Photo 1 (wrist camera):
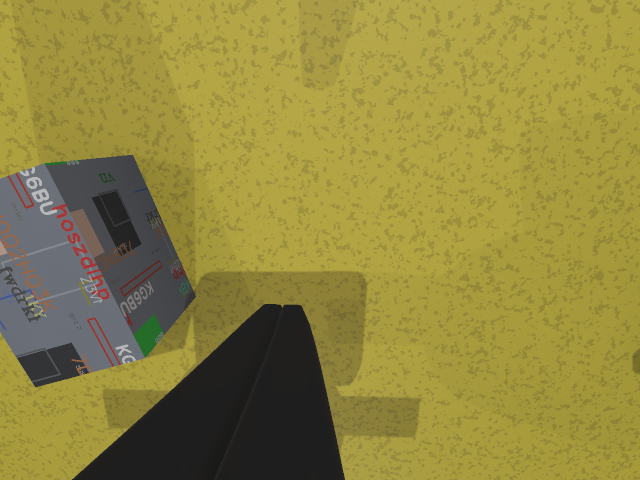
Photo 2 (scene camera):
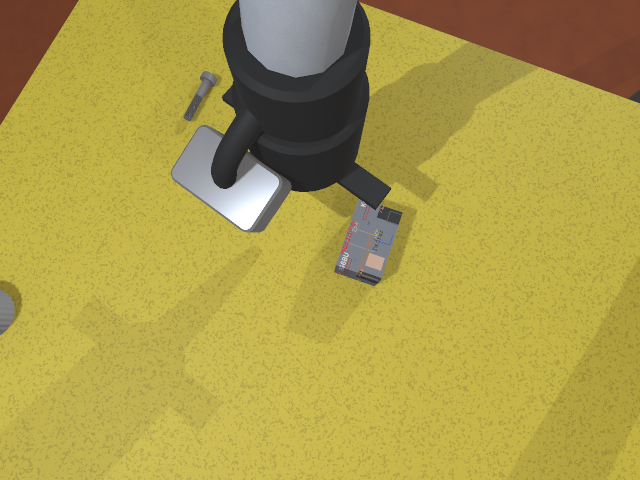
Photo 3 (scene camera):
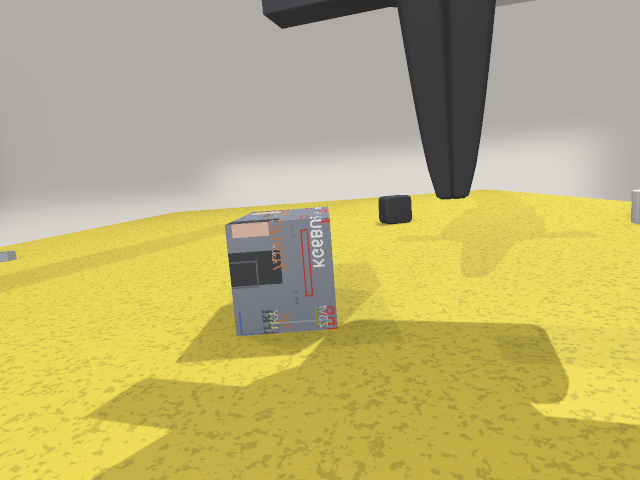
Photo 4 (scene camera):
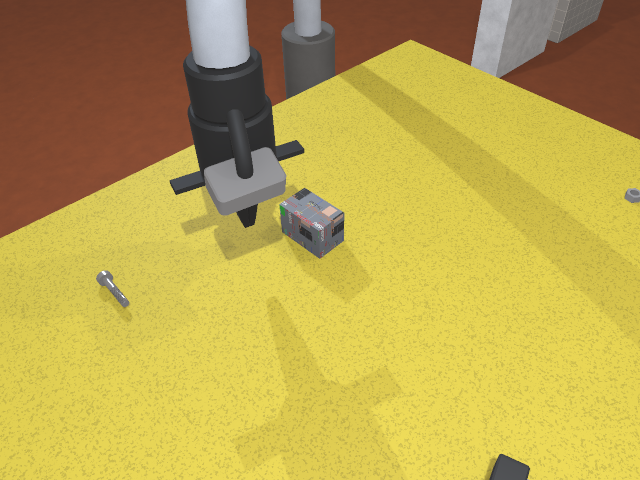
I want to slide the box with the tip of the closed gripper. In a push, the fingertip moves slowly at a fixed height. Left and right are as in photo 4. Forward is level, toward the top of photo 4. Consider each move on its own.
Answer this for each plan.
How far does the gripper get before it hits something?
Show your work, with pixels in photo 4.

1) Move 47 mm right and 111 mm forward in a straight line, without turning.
Path of the gripper's tip: [247, 223] to [296, 157]
Height above the table: 45 mm to 45 mm
Nothing is in the way.
Answer: All the way

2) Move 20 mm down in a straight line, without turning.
Path of the gripper's tip: [247, 223] to [250, 237]
Height above the table: 45 mm to 26 mm
Nothing is in the way.
Answer: All the way
